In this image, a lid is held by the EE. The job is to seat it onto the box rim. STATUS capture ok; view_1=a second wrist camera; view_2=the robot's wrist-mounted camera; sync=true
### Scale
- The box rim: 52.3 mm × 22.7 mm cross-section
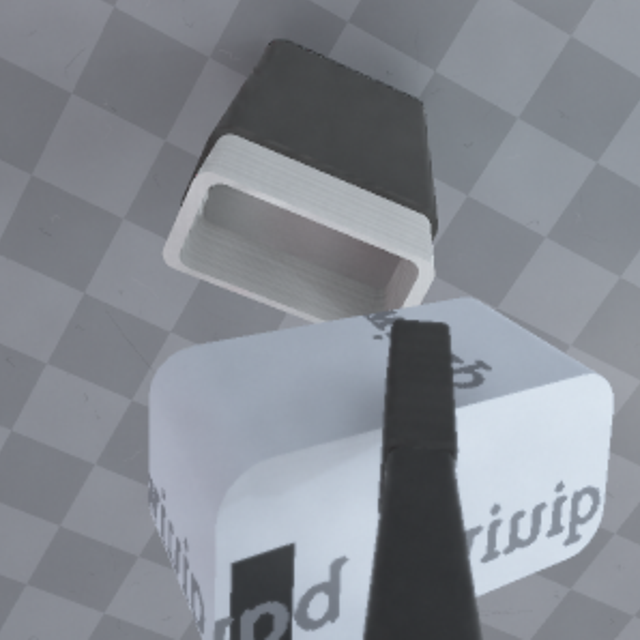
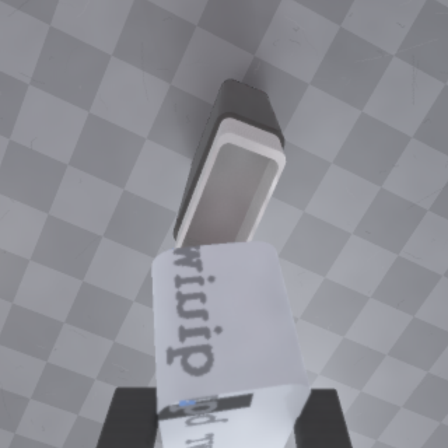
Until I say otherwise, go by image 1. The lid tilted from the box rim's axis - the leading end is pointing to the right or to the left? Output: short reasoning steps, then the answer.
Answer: Leading end at [336, 402]
10 mm back along its center line: [364, 432]
If it were straight, that would be at [332, 445]
The difference has a component of 30.3 px to the right
At about 6.72 px/mm, that's 30.3 / 6.72 = 4.5 mm
Its back end leans asin(4.5 / 10) = 27° that way, so its leading end points to the left
Answer: Left

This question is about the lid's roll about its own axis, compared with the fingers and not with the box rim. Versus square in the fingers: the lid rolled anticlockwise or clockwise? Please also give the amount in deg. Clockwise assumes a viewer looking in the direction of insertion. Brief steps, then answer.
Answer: Across its leading end, its midline runs from [148, 447] to [484, 367]
Square in the fingers, that would run from [148, 455] to [485, 361]
So it's rolled about 2° clockwise
Answer: Clockwise, 2°

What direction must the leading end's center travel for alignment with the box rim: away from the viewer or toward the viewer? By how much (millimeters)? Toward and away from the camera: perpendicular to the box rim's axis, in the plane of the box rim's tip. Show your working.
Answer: Image 1: leading end at [336, 402], box rim at [300, 264]
Image 2: leading end at [212, 308], box rim at [226, 213]
Let g be the gap along the axis, d the offset away from image 1's camera, and s the offset to the right in image 1
s ≈ 10.2 mm
In image 1 it looks 20.1 mm out along the axis: 0.48 g + 0.87 d - 0.05 s = 20.1
In image 2 it looks -2.7 mm across the axis (right is positive): -1.0 d - 0.06 s = -2.7
Solving: g = 39.2 mm, d = 2.1 mm
Answer: Toward, 2.1 mm

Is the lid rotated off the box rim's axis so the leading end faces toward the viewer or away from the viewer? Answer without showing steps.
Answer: Away

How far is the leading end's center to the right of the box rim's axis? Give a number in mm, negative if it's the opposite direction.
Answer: +10.2

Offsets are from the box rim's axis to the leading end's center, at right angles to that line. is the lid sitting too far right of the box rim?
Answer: yes

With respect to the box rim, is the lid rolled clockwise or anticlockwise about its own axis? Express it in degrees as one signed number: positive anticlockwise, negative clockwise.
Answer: +20

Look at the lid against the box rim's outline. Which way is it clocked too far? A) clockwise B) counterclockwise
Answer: B
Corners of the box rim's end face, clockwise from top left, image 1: [199, 166], [440, 266], [393, 353], [157, 262]
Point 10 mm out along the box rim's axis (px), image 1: [295, 289]
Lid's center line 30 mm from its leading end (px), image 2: [228, 431]
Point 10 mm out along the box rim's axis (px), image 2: [226, 226]
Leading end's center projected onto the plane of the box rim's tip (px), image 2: [217, 241]
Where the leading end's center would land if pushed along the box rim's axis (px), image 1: [349, 280]

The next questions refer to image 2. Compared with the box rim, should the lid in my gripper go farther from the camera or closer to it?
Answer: It should go closer to the camera.

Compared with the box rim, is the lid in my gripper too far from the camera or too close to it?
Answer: It's too far from the camera.
